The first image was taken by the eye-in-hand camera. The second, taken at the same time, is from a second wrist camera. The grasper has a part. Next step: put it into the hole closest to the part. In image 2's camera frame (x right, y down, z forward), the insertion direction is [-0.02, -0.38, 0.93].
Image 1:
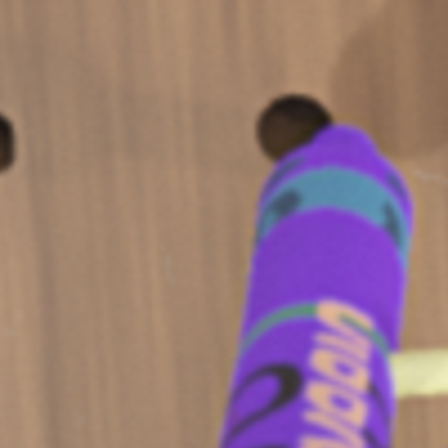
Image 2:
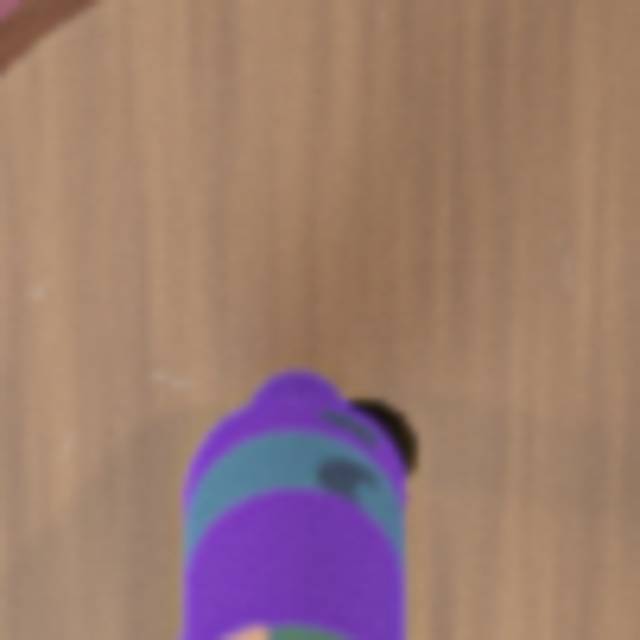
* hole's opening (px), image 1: (295, 131)
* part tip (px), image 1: (342, 157)
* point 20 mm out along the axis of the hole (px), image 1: (278, 215)
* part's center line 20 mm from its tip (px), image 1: (330, 252)
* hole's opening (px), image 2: (362, 450)
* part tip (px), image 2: (297, 415)
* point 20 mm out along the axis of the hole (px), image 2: (366, 600)
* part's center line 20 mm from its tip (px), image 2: (295, 551)
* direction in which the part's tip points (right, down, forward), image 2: [-0.02, -0.35, 0.94]
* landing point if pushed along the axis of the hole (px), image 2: (297, 413)
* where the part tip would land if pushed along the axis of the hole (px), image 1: (342, 156)

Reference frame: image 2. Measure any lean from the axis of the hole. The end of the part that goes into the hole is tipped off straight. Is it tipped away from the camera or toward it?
away

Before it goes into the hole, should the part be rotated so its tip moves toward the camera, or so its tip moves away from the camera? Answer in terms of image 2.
It should be rotated so its tip moves toward the camera.

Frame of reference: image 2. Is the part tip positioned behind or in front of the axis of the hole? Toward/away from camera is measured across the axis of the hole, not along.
in front

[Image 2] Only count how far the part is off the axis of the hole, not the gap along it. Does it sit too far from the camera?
No.

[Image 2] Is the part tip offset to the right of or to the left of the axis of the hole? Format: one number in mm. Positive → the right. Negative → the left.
-3.6

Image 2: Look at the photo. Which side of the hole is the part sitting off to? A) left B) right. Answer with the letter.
A

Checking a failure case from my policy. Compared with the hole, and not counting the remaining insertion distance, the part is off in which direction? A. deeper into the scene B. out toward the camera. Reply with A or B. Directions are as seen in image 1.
A

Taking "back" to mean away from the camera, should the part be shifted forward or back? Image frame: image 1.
forward
